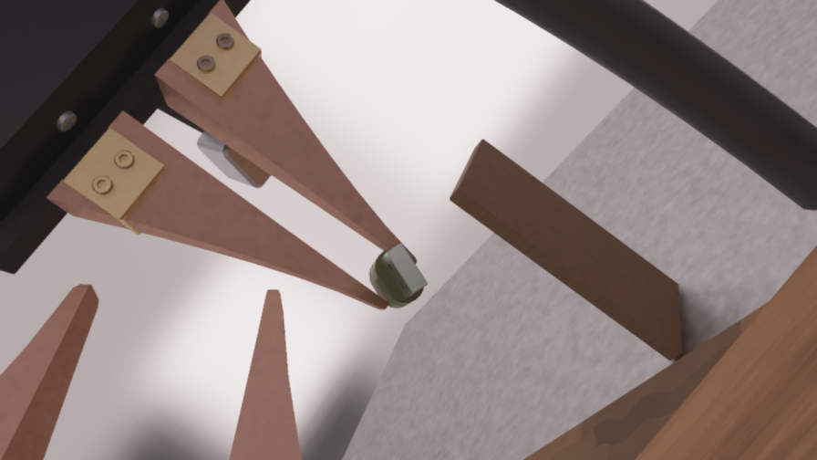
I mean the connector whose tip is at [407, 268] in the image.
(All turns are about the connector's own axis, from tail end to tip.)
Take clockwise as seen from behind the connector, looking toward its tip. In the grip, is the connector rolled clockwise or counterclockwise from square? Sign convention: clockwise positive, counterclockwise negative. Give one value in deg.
-23.1
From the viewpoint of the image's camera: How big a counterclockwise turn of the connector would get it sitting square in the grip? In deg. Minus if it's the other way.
23.1
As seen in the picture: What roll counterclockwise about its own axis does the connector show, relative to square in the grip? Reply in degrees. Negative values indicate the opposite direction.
-23.1
